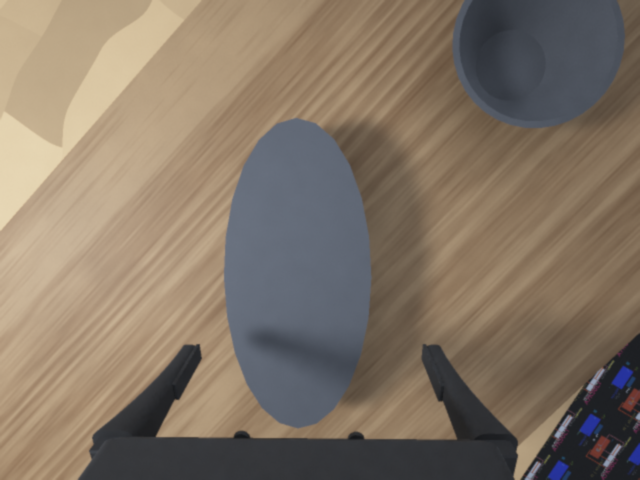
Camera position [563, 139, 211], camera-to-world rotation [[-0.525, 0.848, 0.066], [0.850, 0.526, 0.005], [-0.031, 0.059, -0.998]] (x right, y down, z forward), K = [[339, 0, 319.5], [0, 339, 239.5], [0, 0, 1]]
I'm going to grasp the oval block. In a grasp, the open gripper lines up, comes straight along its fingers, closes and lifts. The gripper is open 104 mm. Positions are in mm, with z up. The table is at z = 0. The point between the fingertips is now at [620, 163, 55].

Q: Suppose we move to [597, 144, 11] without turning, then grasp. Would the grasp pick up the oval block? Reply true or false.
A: true

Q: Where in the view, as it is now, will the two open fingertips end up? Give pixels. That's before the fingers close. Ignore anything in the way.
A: [221, 275] and [395, 274]

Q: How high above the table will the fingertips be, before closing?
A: 11 mm

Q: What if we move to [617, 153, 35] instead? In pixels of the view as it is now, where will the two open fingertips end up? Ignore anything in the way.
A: [202, 322] and [399, 322]

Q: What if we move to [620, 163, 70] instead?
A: [187, 364] and [431, 365]

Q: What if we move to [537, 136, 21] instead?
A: [257, 178] and [445, 176]

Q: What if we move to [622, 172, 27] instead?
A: [232, 342] and [419, 343]
